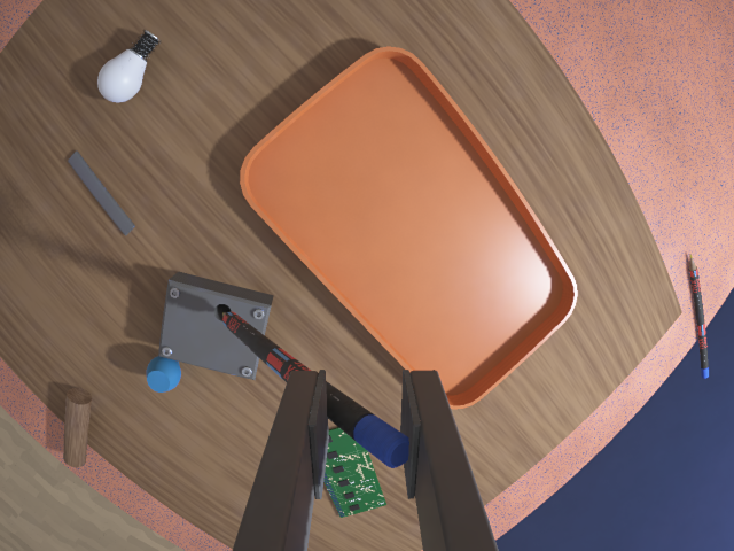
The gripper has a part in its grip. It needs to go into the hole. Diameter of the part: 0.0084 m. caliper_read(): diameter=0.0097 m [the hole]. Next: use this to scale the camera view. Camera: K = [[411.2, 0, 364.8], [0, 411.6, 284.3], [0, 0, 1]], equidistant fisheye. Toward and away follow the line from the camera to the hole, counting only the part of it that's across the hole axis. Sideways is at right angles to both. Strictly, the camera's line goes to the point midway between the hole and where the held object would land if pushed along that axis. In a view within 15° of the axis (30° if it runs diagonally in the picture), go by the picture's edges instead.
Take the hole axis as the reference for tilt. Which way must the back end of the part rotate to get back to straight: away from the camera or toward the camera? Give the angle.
Away from the camera, 18°
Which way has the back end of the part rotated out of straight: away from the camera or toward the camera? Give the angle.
Toward the camera, 18°
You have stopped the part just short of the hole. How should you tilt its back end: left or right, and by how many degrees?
Left, 20°
